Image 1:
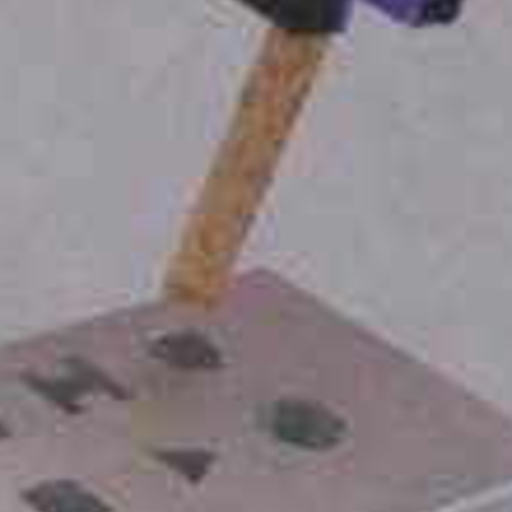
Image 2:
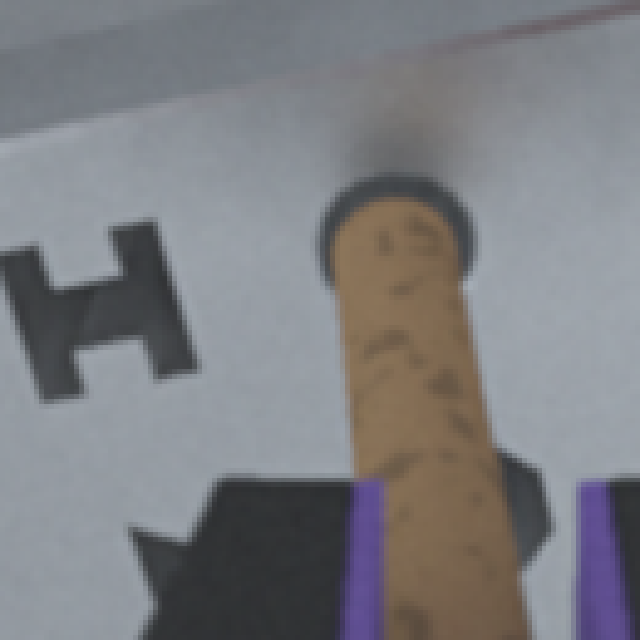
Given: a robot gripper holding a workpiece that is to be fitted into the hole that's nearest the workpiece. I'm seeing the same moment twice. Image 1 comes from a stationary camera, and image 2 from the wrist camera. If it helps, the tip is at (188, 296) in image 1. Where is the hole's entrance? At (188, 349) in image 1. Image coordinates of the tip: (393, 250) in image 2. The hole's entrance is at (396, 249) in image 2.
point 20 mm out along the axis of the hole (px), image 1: (230, 187)
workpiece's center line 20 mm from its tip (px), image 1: (255, 139)
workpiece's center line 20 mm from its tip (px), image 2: (425, 462)
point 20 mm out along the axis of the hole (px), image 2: (388, 411)
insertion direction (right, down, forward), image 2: [0.00, -0.38, 0.93]
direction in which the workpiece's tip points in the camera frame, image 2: [-0.09, -0.47, 0.88]
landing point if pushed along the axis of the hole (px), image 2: (395, 212)
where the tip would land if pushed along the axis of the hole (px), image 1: (177, 339)

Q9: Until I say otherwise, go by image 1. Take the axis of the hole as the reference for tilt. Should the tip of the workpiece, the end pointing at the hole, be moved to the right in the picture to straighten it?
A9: Yes

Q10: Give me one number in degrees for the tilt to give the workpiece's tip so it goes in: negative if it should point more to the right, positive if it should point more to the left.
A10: -7.6°

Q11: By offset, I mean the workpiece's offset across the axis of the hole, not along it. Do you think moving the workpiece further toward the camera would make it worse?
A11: No
